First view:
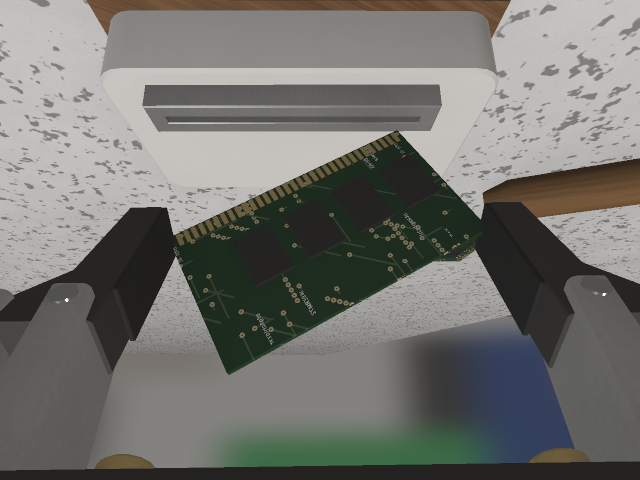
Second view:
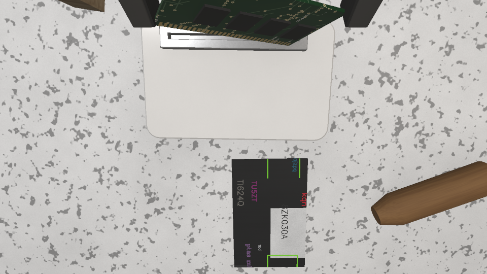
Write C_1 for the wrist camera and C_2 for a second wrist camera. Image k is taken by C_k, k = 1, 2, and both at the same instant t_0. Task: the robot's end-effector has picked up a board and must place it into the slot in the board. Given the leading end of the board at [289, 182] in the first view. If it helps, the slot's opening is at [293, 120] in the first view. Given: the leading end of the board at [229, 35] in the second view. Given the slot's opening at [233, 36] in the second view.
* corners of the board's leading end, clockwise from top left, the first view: [172, 235], [392, 131], [392, 135], [175, 238]
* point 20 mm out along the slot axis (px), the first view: [293, 185]
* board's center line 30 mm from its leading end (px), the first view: [347, 267]
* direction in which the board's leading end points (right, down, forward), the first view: [-0.49, -0.73, 0.47]
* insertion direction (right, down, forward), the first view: [-0.01, -0.95, 0.32]
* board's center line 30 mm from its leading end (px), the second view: [263, 4]
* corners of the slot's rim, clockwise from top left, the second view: [168, 33], [299, 35], [299, 40], [168, 38]
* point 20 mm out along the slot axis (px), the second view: [231, 29]
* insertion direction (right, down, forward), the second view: [0.00, -0.19, 0.98]
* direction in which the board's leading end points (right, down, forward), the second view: [-0.48, 0.05, 0.88]
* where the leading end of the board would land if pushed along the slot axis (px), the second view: [231, 41]
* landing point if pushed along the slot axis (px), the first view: [290, 124]
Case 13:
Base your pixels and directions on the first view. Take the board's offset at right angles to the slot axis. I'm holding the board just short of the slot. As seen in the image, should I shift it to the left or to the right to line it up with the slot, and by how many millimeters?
To the right, 0.9 mm
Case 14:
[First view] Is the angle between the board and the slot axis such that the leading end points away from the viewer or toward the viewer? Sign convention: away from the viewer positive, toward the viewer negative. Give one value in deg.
+16.1
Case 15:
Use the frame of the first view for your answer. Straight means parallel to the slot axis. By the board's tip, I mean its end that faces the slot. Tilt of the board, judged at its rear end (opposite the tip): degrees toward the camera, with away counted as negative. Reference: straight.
16.1°
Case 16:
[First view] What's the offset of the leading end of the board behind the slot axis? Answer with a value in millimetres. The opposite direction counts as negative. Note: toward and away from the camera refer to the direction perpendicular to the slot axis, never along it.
+2.3
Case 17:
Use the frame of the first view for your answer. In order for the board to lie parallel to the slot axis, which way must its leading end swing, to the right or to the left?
right
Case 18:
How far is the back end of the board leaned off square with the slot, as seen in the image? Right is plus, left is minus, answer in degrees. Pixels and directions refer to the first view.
27.5°
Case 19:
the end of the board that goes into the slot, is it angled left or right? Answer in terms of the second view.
left
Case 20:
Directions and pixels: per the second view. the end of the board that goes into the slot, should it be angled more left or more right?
right
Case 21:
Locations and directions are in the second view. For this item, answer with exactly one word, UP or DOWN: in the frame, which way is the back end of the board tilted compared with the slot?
UP
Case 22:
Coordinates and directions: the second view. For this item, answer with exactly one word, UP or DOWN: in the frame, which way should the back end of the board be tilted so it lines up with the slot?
DOWN
